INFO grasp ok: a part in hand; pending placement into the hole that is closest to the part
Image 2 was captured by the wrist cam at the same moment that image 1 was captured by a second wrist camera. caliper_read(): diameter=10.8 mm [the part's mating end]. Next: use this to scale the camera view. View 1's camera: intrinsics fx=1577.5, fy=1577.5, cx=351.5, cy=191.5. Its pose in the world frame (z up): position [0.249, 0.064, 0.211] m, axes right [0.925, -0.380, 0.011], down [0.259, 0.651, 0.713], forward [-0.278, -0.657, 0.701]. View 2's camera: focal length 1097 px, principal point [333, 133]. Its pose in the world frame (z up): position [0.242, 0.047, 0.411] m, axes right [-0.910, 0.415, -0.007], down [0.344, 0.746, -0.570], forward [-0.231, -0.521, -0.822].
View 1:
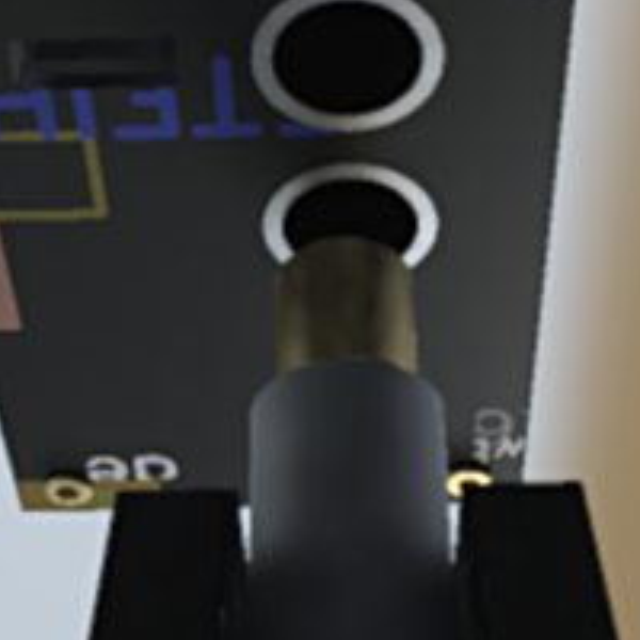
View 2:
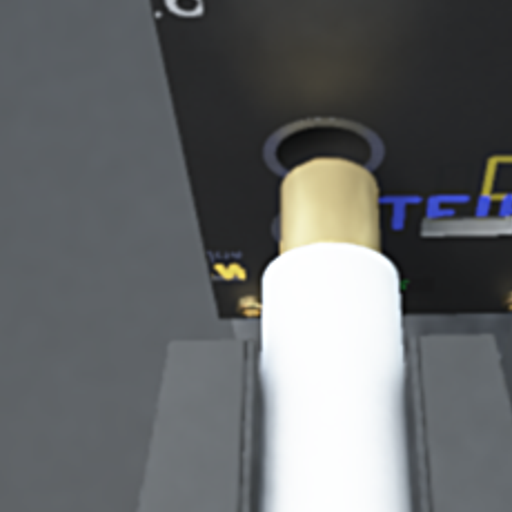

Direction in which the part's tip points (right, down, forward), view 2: [-0.02, -0.77, 0.64]
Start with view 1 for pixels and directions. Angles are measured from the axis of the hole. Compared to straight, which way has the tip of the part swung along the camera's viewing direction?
Toward the camera
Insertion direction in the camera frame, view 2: [-0.02, -0.82, 0.57]
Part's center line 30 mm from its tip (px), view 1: [351, 614]
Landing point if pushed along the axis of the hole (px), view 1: [343, 231]
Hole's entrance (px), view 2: [323, 153]
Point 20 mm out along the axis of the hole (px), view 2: [326, 308]
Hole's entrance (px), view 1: [350, 226]
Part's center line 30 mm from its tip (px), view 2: [333, 422]
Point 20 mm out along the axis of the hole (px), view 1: [355, 423]
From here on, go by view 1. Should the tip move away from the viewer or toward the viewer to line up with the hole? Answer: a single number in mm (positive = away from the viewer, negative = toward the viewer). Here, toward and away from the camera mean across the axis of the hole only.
-0.5
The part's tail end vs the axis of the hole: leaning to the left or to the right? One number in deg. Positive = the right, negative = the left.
0
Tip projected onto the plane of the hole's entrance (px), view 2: [328, 150]
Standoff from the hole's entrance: 3.8 mm
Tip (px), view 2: [329, 178]
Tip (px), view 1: [344, 265]
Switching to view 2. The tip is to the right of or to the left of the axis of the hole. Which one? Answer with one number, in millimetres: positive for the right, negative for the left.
0.6
